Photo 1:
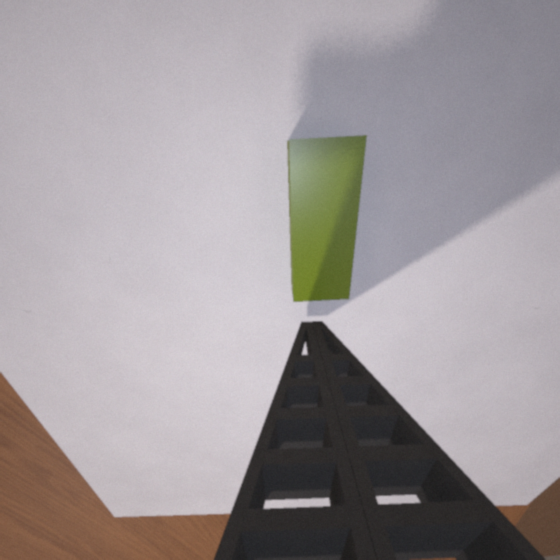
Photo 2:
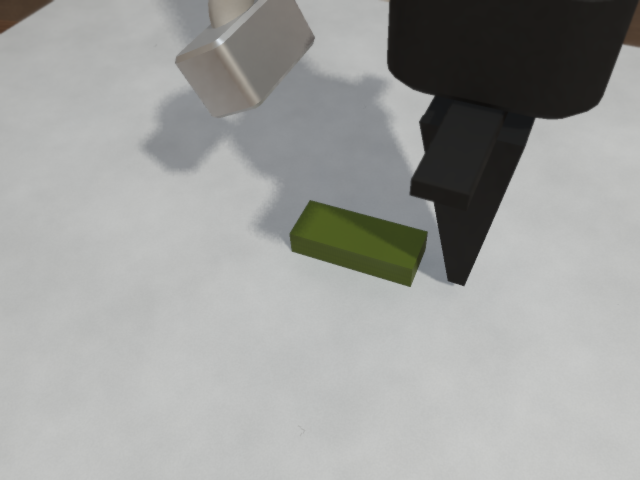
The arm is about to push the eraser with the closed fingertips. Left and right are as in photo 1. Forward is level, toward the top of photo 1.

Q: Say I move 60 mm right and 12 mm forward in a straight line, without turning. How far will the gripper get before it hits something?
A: All the way
